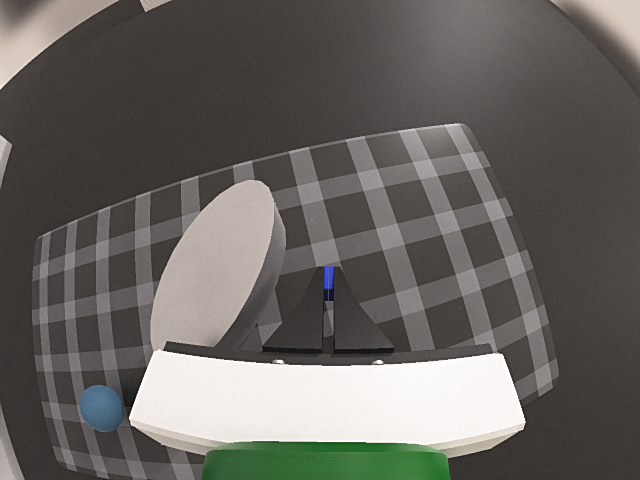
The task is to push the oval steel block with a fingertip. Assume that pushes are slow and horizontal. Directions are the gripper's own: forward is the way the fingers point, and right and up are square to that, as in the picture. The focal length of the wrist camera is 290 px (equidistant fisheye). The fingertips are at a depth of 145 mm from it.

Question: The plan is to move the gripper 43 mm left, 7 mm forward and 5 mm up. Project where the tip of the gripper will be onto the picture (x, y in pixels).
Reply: (247, 255)

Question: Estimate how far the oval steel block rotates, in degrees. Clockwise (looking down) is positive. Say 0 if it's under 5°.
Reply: -6

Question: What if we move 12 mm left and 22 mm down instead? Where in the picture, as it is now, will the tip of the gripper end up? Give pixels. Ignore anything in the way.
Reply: (307, 300)

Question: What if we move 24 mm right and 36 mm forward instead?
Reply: (368, 231)

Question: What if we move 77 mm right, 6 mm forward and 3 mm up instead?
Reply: (466, 259)

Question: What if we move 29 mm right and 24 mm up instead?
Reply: (391, 234)

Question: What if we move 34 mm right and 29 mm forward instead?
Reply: (386, 237)

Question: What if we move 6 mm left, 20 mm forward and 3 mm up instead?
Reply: (318, 243)
